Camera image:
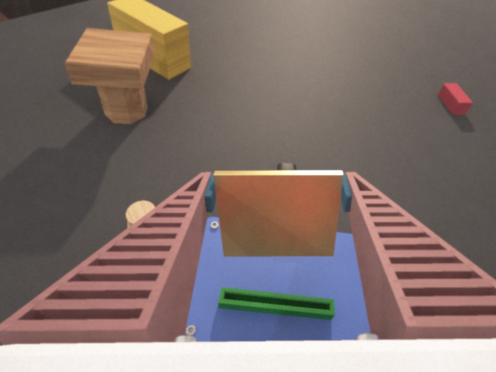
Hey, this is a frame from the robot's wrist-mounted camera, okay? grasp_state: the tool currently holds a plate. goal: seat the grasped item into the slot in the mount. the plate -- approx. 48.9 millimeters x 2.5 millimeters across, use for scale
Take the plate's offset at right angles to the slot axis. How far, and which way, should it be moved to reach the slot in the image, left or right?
5.8 mm right

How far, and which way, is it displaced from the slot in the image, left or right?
5.8 mm left

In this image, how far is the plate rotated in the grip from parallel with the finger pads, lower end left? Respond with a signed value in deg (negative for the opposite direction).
0

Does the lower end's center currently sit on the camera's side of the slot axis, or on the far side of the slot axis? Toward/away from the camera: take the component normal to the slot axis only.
far side

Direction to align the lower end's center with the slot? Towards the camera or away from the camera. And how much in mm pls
towards, 12.1 mm

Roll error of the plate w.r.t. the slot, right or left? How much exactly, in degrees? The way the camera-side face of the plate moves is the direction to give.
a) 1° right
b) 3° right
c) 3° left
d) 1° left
b

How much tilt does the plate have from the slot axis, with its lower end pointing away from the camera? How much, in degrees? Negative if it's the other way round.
-12

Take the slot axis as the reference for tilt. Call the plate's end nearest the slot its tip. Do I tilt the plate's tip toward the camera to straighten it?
No.
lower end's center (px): x=278, y=254
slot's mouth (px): x=277, y=301
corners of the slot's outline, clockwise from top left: x=224, y=292, x=330, y=303, x=330, y=310, x=223, y=298
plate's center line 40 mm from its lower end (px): x=278, y=183
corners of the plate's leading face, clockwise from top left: x=224, y=252, x=332, y=252, x=333, y=256, x=223, y=257
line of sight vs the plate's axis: 41°
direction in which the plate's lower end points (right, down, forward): [-0.01, 0.85, 0.53]
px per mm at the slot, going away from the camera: 2.2
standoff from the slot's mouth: 19.2 mm
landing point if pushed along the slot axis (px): x=273, y=272
